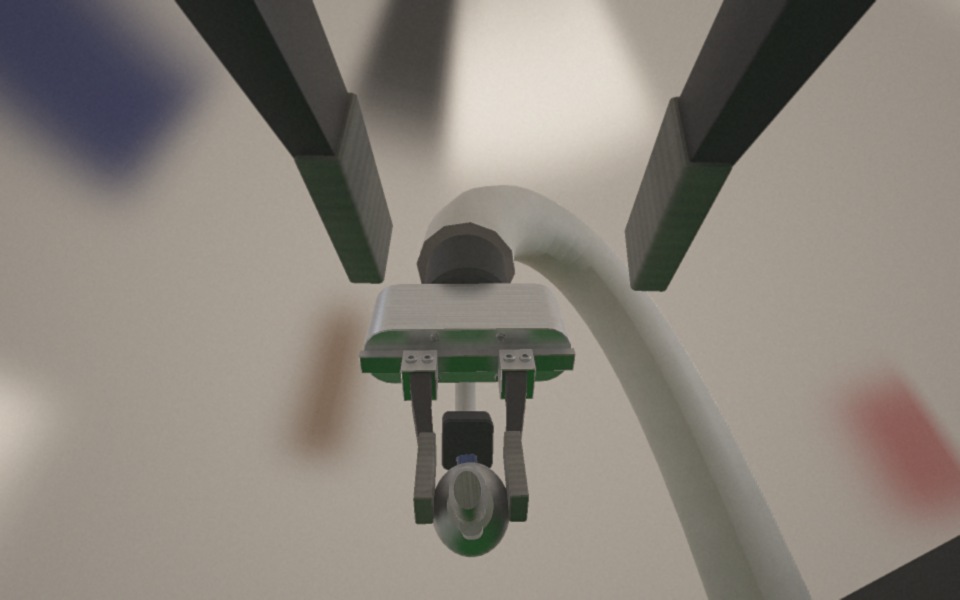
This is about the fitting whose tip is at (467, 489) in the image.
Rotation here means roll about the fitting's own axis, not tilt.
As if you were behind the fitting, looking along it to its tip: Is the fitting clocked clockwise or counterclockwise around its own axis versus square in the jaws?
clockwise
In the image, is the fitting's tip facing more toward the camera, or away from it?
toward
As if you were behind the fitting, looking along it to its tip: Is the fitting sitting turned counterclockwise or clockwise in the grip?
clockwise
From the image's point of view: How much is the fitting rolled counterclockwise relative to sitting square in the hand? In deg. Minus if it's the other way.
+4
